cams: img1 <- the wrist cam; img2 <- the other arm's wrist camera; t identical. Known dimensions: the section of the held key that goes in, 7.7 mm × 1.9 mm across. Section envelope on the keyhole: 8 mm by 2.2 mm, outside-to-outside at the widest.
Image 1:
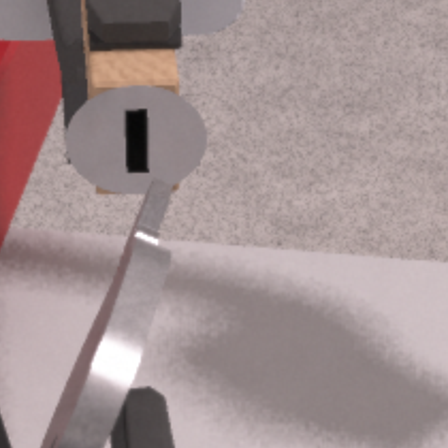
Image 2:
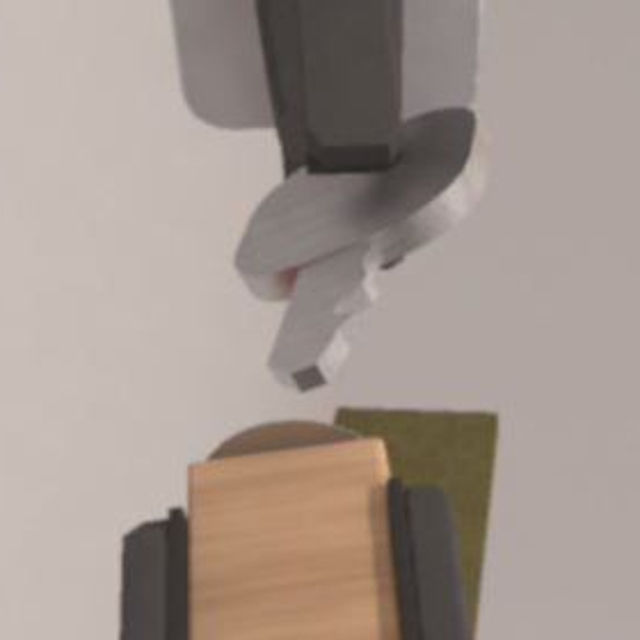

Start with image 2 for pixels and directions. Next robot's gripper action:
Swing the held key's rear end 11° left and 14° toward the camera, pivoting on its leading end. Turn it 21° counterclockwise, as seen from its rear end. Move the held key 1.6 mm left and 1.6 mm away from the camera. Then slide it straight in.
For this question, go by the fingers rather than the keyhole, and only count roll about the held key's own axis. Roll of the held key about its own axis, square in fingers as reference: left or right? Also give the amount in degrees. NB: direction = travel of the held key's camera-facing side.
Left, 29°
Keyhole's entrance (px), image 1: [136, 141]
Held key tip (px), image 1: [158, 190]
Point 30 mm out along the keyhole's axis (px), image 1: [162, 375]
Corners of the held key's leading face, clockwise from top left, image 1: [153, 177], [172, 185], [163, 204], [145, 195]
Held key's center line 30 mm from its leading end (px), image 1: [88, 399]
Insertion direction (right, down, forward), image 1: [-0.15, -0.78, 0.61]
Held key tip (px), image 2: [309, 378]
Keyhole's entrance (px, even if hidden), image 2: [293, 483]
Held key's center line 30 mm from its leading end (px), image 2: [362, 203]
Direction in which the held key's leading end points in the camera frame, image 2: [-0.04, 0.62, -0.78]
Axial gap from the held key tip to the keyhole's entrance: 9.0 mm
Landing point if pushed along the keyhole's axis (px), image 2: [314, 467]
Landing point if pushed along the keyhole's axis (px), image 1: [151, 126]
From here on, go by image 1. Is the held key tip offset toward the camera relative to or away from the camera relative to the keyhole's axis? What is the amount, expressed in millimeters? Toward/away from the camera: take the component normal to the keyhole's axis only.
Toward, 1.7 mm
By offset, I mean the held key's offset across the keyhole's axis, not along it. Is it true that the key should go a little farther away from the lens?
Yes
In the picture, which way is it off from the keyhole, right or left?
right
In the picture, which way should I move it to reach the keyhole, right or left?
left
